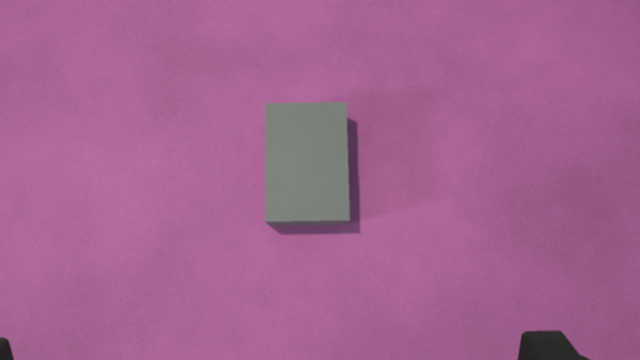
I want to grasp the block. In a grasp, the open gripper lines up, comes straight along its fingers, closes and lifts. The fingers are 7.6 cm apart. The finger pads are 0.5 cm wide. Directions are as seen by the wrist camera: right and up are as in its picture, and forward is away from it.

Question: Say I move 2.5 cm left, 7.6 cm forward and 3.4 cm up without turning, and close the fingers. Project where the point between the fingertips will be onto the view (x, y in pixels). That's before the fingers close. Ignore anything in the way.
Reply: (212, 154)

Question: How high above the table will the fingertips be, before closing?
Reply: 0.7 cm

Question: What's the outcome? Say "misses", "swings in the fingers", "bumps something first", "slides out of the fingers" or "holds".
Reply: bumps something first

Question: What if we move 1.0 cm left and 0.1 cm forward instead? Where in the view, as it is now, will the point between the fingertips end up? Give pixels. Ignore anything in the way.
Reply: (202, 351)

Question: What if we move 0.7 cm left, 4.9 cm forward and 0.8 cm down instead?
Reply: (262, 318)

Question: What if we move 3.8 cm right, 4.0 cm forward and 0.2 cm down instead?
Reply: (447, 302)
